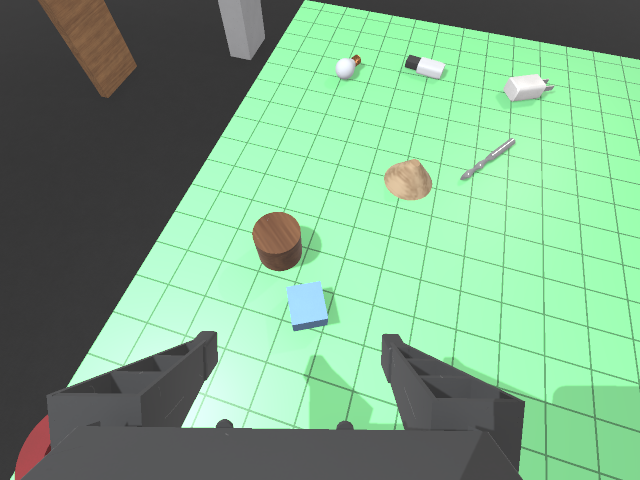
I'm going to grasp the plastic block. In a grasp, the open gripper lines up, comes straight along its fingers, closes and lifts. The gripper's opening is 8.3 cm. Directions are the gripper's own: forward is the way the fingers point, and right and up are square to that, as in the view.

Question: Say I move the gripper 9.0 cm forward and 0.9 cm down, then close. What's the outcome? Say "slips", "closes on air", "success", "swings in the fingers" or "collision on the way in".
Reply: slips

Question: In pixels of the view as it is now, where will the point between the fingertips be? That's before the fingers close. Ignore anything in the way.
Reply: [306, 308]

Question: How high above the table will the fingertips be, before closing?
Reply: 2.5 cm

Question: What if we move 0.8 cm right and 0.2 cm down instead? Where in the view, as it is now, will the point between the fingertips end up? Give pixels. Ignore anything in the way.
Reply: [314, 352]

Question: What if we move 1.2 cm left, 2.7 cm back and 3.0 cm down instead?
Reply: [267, 440]

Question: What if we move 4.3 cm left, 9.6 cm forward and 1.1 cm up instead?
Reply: [252, 281]

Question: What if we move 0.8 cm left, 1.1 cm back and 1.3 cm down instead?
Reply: [280, 385]

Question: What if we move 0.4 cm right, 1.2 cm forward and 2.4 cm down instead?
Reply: [308, 380]

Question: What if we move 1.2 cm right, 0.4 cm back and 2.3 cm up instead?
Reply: [325, 307]

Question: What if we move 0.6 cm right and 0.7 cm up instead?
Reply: [311, 336]

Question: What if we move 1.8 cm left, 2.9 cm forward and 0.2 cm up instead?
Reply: [271, 323]
